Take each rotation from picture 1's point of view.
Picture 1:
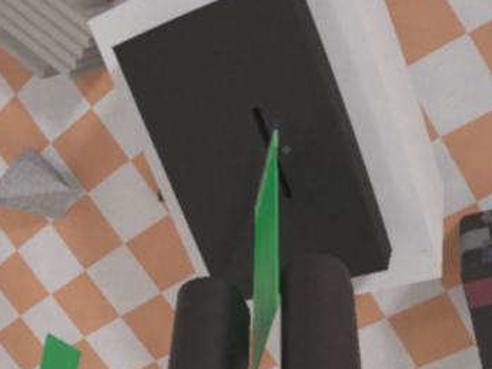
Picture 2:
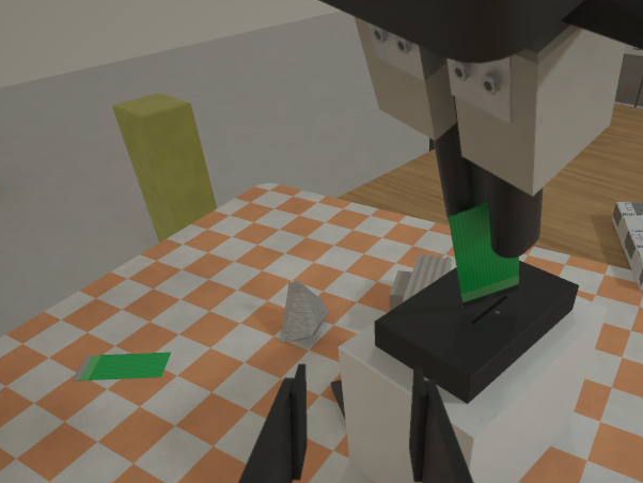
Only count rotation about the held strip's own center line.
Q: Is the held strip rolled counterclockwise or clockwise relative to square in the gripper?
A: Clockwise
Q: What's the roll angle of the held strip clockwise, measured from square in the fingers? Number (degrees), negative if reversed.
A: 28
